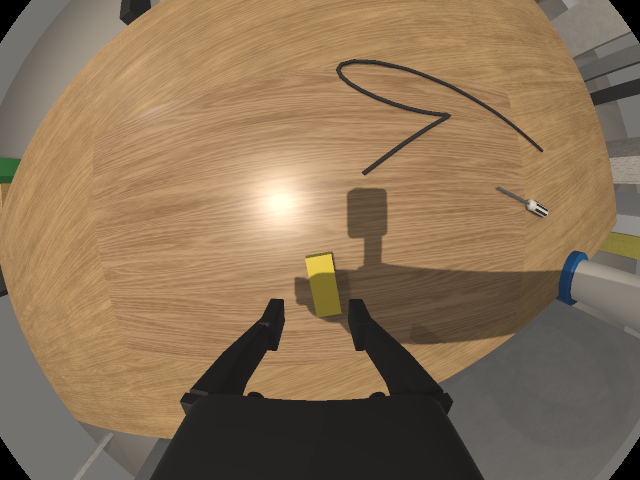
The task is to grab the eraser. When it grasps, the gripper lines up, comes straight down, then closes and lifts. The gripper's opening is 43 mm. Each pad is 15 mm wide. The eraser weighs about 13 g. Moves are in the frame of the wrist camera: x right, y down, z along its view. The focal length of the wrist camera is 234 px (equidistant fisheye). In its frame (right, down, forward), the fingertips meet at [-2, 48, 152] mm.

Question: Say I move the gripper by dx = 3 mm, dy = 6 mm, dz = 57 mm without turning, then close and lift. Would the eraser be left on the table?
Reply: No

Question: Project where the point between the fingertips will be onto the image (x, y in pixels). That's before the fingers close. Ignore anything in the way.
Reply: [320, 298]

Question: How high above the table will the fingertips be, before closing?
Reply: 7 mm

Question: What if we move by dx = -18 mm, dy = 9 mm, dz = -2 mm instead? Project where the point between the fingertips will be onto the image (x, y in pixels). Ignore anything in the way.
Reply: [289, 324]

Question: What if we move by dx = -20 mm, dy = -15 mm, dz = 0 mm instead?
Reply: [286, 290]

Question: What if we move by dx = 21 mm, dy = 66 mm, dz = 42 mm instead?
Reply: [339, 363]
